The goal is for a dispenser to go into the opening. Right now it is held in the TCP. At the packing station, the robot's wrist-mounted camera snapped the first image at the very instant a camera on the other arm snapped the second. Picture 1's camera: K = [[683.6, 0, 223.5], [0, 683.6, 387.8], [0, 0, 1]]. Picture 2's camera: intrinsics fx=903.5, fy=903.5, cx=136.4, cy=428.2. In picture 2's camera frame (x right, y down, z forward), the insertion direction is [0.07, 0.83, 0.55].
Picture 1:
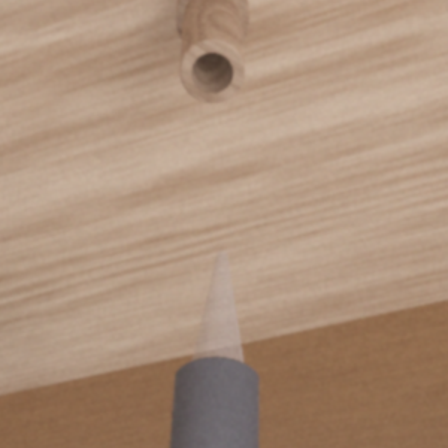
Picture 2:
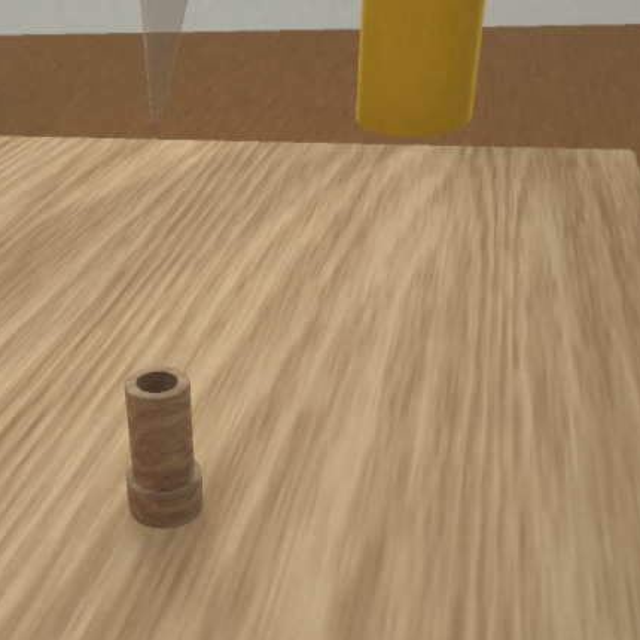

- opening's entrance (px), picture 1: (212, 73)
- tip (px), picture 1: (222, 253)
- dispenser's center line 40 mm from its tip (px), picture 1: (214, 431)
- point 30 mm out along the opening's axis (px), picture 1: (212, 138)
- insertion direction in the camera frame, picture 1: [-0.01, -0.79, 0.61]
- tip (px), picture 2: (156, 120)
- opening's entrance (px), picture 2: (157, 381)
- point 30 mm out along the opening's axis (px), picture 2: (149, 275)
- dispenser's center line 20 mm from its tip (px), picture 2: (162, 25)
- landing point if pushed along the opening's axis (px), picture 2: (172, 381)
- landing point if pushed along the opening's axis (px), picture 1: (220, 86)
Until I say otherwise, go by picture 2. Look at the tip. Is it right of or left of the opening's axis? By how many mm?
right, 4.0 mm
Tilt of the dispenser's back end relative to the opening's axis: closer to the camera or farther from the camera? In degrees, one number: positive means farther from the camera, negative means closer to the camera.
-8.2
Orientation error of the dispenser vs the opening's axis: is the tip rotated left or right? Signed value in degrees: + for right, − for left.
-7.0
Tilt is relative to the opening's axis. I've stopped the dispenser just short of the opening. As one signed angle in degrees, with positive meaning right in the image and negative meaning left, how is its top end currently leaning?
7.0°
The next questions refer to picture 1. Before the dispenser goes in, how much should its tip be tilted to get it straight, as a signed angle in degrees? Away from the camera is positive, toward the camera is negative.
+10.5°
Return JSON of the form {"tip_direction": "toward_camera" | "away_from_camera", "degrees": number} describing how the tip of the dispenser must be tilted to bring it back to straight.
{"tip_direction": "away_from_camera", "degrees": 10.5}
